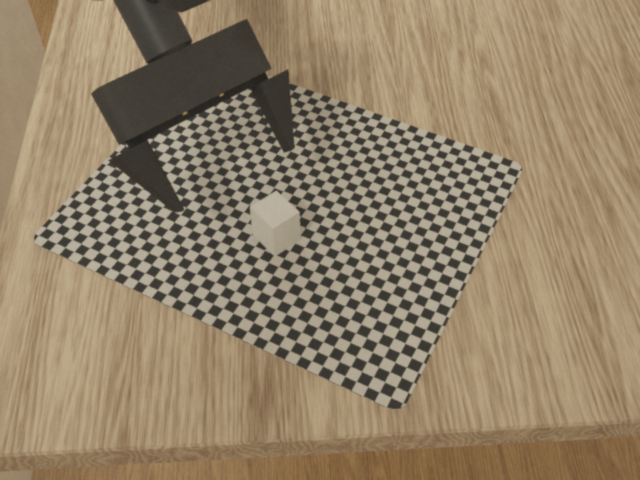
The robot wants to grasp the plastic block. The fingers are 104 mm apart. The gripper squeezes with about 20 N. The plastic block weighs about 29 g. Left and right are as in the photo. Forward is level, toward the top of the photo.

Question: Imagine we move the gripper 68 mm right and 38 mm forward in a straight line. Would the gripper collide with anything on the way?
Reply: No.
